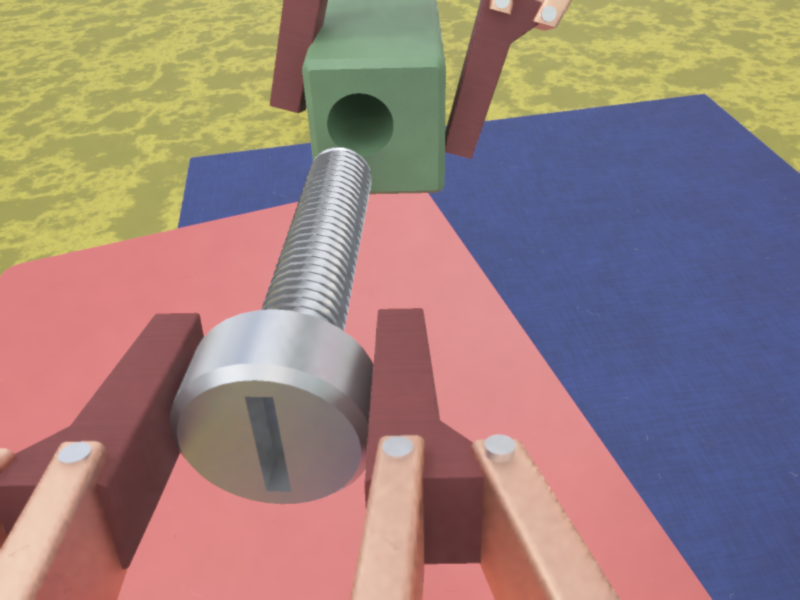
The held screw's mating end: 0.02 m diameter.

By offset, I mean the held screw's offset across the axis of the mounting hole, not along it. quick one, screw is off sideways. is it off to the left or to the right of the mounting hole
to the left
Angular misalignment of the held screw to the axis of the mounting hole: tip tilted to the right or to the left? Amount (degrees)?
3 deg right
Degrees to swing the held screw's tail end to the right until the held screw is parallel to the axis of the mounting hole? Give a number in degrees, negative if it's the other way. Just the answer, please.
3
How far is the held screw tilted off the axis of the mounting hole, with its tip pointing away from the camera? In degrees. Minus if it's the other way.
1
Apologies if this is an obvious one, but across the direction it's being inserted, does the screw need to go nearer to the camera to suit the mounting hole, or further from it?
nearer
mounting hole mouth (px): [360, 125]
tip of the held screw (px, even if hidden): [341, 175]
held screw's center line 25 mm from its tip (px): [330, 215]
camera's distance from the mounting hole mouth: 22.3 cm
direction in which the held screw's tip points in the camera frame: [0.04, -0.60, 0.80]
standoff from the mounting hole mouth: 10.1 mm
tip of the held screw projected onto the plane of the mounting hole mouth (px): [343, 160]
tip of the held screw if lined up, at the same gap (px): [358, 139]
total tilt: 3 deg
